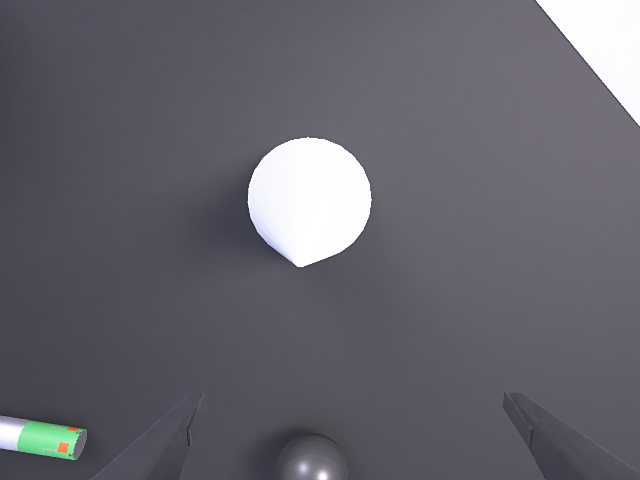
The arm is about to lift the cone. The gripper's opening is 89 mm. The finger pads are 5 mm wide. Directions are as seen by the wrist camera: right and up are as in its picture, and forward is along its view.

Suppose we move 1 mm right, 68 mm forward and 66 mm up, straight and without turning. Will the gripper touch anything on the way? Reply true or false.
false

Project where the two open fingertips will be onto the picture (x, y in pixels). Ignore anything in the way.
[247, 200] and [446, 200]

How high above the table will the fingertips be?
95 mm

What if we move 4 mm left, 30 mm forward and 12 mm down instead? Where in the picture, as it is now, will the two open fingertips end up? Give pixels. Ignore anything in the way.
[216, 404] and [460, 404]

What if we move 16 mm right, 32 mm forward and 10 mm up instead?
[271, 341] and [512, 341]

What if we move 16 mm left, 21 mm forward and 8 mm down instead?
[175, 401] and [432, 401]

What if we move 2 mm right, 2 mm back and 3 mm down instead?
[213, 410] and [513, 410]
